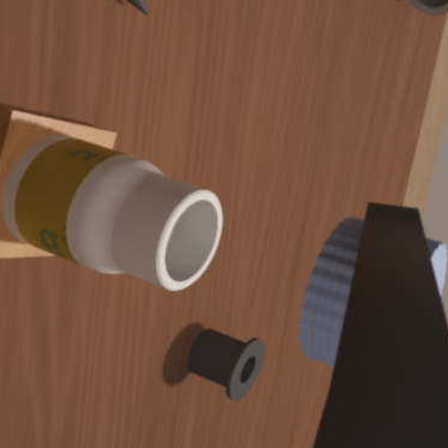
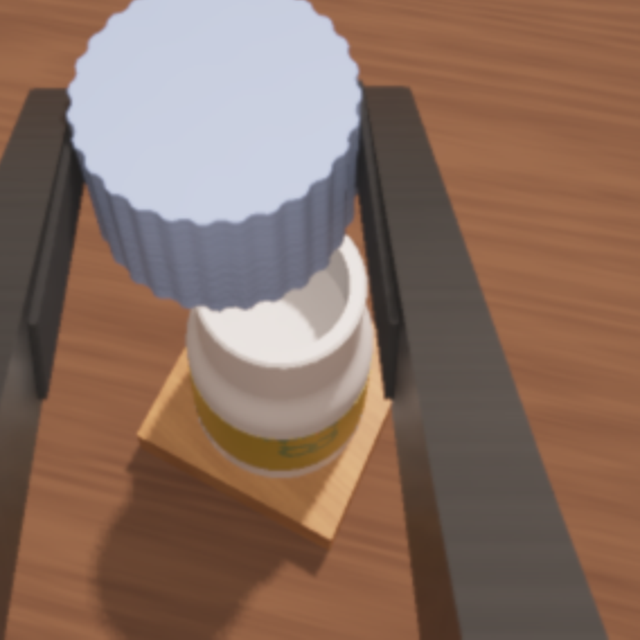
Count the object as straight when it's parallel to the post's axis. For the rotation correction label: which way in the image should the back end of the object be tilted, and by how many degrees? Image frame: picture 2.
Right, 2°

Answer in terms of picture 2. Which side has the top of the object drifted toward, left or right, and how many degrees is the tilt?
Left, 2°

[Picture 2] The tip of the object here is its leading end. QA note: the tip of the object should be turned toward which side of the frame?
Left

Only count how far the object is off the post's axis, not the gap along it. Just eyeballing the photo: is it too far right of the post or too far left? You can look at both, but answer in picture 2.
It's too far left.

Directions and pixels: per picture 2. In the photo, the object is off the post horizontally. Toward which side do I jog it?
The right side

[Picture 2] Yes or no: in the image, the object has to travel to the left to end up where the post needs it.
No

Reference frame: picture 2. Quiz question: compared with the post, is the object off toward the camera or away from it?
Toward it

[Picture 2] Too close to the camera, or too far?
Too close.
